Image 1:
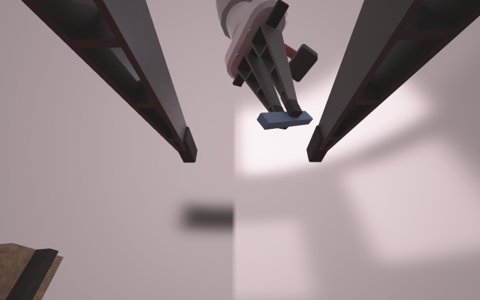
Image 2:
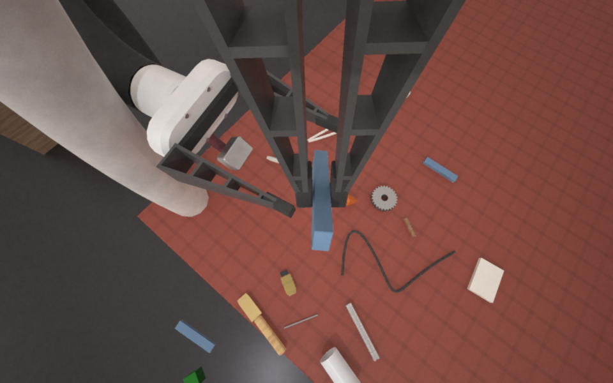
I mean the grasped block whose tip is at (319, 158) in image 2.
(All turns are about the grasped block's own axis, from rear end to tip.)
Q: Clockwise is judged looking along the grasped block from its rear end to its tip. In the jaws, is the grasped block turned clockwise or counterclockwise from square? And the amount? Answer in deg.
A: Clockwise, 7.3°
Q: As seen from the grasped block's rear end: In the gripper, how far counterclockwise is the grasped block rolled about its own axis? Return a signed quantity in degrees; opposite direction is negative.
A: -7.3
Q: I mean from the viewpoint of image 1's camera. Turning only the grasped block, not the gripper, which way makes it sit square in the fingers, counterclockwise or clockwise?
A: Clockwise
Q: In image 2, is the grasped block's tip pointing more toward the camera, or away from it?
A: Away
